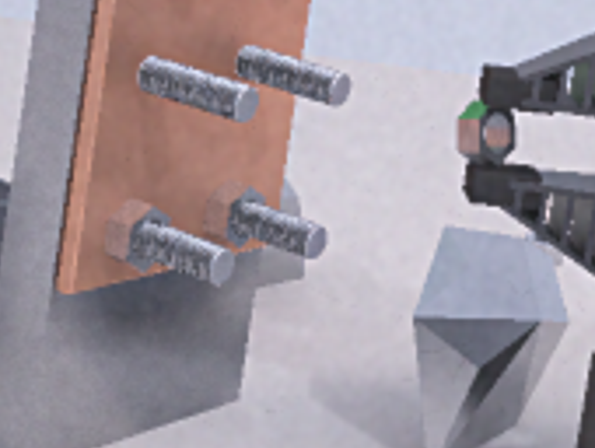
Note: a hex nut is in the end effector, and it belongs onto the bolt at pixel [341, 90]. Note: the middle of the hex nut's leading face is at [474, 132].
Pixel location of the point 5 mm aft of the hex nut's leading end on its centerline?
[488, 132]
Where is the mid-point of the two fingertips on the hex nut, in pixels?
[476, 132]
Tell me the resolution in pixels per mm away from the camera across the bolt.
2.0
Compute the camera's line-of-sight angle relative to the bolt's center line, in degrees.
56 degrees
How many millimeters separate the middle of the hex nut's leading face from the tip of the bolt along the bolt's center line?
27.3 mm
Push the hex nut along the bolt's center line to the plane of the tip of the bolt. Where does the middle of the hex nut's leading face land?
[396, 108]
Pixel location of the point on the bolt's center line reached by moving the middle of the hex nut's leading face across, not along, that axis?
[421, 114]
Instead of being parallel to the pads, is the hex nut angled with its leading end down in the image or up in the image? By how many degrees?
Unclear from this view: probably between 3 degrees up and 25 degrees down. A closer look or another angle would help.
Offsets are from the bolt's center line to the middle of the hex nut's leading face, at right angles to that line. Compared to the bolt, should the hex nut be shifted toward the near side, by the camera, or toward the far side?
Toward the near side, 30.0 mm.
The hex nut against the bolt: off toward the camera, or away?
away
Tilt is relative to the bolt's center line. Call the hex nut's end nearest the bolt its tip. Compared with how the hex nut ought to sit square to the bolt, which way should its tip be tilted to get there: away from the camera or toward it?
Toward it
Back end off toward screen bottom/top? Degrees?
Toward screen top, 13°
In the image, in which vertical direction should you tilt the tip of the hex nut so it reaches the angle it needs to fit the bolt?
Up
